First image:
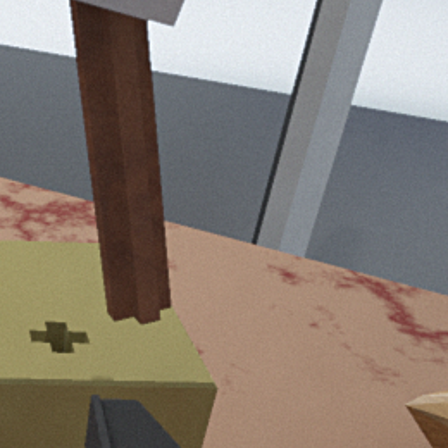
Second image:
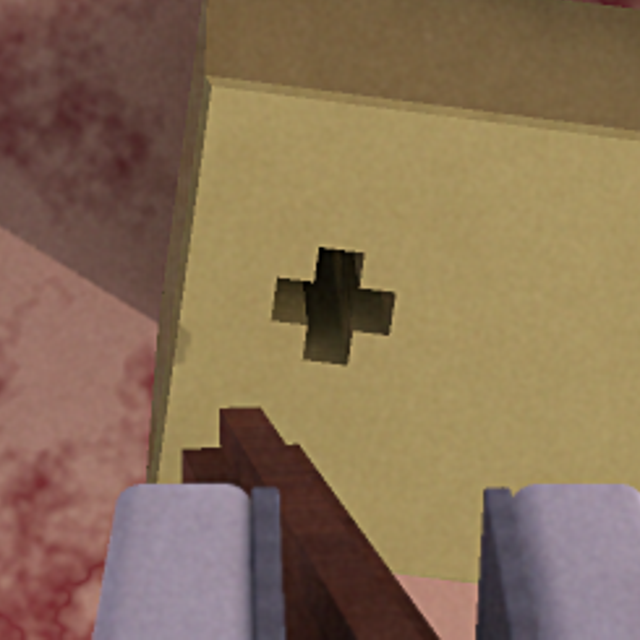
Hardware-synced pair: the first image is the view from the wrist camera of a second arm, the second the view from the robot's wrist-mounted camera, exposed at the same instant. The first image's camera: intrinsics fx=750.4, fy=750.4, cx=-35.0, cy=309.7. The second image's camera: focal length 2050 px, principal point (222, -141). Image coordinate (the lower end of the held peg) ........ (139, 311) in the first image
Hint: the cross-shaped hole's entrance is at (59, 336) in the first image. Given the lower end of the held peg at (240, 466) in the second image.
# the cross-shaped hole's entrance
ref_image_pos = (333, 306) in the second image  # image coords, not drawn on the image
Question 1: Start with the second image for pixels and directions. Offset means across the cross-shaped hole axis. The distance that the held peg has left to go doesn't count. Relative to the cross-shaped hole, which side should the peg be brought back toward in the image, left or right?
Right
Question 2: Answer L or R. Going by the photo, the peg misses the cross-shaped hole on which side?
L
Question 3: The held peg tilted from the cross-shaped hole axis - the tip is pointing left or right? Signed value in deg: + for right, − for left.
-8.1
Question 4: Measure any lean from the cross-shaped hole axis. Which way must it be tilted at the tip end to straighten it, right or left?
right
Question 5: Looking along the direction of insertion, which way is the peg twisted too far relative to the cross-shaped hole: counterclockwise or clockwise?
counterclockwise
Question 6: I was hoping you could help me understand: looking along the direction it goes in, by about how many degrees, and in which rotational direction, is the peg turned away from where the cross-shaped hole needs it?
7.6° counterclockwise
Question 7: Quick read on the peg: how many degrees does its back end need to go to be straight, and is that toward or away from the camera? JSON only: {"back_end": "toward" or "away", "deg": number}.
{"back_end": "away", "deg": 12.4}
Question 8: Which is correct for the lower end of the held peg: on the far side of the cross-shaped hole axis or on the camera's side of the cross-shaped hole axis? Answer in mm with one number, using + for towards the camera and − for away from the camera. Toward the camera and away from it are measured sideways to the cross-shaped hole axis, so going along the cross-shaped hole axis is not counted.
-10
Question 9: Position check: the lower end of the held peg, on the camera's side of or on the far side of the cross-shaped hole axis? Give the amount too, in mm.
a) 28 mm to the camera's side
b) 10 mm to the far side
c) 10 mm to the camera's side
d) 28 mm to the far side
b
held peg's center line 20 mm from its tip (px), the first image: (127, 197)
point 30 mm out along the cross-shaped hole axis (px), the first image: (80, 178)
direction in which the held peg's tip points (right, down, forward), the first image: [0.19, 0.89, 0.42]
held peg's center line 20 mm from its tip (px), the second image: (276, 529)
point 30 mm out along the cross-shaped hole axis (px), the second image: (355, 461)
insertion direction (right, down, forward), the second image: [0.00, -0.16, 0.99]
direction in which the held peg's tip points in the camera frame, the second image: [-0.12, 0.06, 0.99]
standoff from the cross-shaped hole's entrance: 10 mm
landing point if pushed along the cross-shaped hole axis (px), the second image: (239, 417)
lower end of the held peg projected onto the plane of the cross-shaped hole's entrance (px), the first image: (129, 359)
